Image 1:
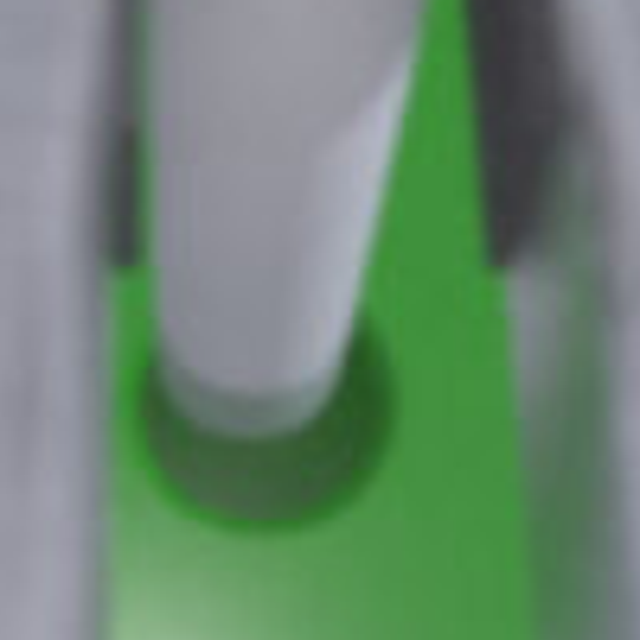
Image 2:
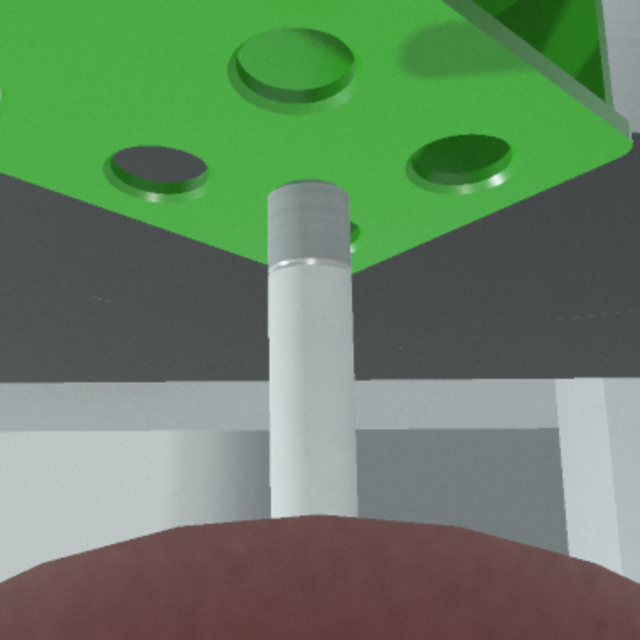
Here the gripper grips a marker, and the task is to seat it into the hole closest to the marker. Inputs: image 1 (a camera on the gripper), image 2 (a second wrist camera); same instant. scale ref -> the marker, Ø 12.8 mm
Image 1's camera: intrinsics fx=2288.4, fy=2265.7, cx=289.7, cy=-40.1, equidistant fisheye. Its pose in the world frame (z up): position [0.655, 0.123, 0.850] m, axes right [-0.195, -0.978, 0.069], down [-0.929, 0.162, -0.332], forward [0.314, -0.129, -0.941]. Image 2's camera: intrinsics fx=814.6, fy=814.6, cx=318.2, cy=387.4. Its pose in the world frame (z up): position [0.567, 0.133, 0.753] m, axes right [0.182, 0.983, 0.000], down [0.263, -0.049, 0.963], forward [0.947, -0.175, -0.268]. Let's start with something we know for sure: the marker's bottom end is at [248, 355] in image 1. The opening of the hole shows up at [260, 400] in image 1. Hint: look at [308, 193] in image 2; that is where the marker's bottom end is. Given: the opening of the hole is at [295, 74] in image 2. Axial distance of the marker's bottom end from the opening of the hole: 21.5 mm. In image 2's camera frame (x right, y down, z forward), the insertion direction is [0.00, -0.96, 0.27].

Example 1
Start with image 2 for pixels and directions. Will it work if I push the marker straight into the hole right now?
No. Swing the marker's back end 7 deg nearer to the camera, pivoting on its leading end. Then guide it straight in.
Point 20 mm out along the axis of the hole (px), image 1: [276, 360]
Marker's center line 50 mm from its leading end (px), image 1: [276, 85]
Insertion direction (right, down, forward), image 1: [-0.07, 0.33, 0.94]
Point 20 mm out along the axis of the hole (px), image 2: [295, 184]
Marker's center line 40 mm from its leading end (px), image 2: [313, 447]
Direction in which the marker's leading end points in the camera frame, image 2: [-0.02, -0.99, 0.15]
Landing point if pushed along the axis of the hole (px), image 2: [308, 75]
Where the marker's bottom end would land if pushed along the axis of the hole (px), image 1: [234, 399]
